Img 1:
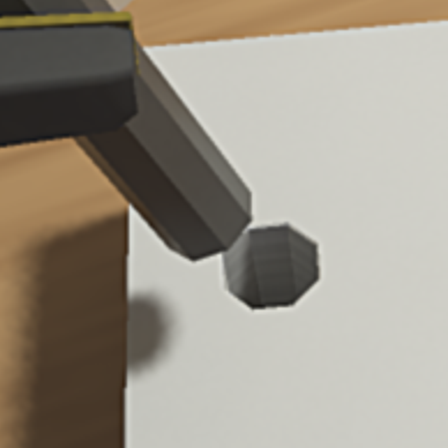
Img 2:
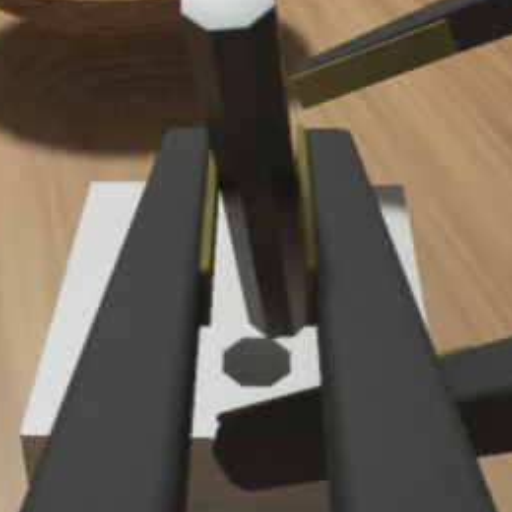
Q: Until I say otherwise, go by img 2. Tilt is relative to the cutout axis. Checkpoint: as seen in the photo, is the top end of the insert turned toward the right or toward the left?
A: left

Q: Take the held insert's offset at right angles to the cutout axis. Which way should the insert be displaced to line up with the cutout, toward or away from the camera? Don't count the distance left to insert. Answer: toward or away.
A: away

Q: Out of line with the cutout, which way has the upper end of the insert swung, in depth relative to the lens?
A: Toward the lens

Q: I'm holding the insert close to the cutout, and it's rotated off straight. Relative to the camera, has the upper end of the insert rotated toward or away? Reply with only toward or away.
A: toward

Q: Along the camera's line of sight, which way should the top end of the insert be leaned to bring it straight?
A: Away from the camera

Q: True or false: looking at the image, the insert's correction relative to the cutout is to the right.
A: False

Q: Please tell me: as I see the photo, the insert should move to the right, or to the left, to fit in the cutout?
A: To the left
